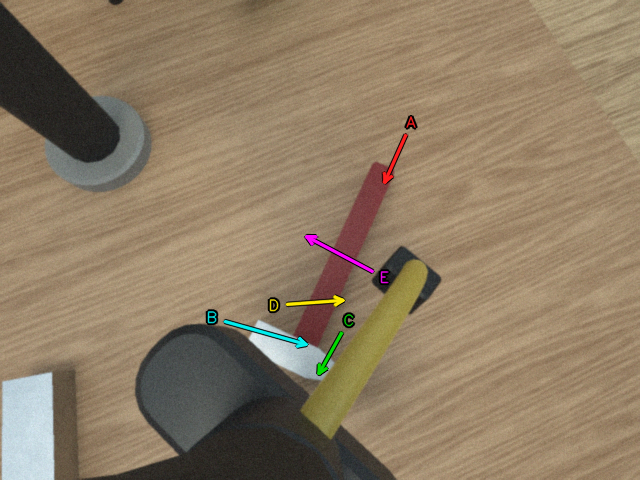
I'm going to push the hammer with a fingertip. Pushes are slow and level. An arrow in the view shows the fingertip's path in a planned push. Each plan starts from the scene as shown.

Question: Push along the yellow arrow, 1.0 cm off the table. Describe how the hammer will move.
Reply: It slides, and turns clockwise by about 30° (seen from above).

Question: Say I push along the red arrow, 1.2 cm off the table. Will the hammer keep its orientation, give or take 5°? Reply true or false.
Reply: true

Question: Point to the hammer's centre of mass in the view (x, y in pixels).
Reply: (301, 342)
